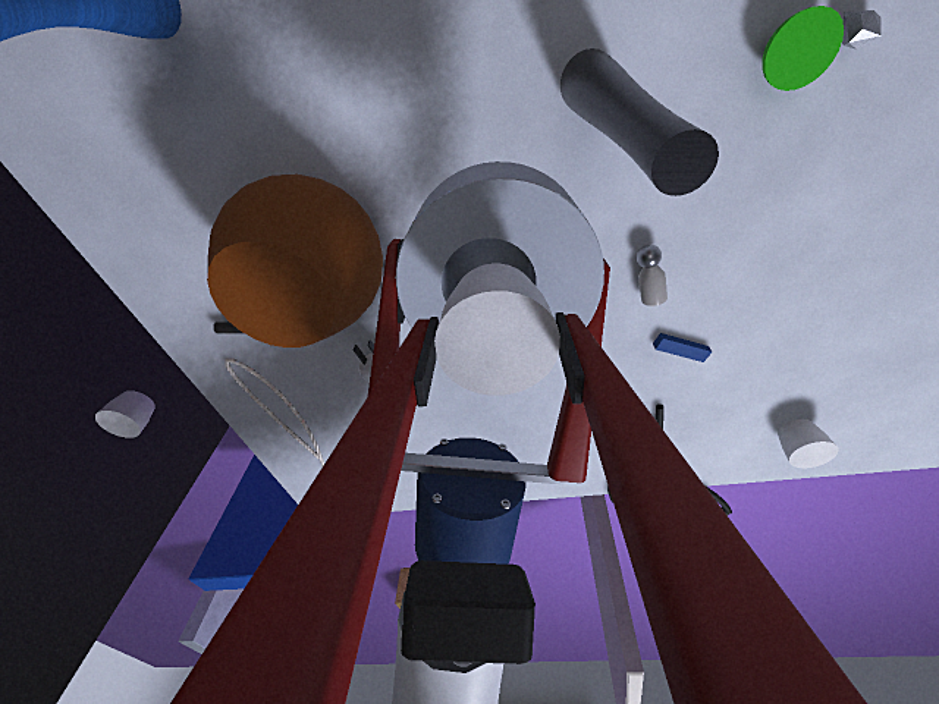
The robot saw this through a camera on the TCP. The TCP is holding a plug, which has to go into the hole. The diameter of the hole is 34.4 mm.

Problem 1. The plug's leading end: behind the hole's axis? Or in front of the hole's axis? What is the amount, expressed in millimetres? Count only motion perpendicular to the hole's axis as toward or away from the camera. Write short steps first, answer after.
Leading end at (494, 302), hole at (488, 284)
Gap along the axis ≈ 11.4 mm
Pushed straight in, it lands at (494, 288)
Its miss has a component of 3.6 px away from the viewer
Scale that way ≈ 2.56 px/mm
Offset = 3.6 / 2.56 = 1.4 mm
Answer: Behind, 1.4 mm

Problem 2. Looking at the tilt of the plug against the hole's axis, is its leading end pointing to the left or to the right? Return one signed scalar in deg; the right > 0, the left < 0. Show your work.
Leading end at (494, 302)
20 mm back along its center line: (496, 333)
If it were straight, that would be at (495, 331)
The difference has a component of 0.5 px to the right
At about 3.33 px/mm, that's 0.5 / 3.33 = 0.2 mm
Its rear end leans asin(0.2 / 20) = 1° that way, so its leading end points to the left
Answer: -1
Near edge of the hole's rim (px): (487, 238)
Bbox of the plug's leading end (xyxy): [453, 263, 536, 336]
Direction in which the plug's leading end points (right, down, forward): [0.03, -0.57, 0.82]
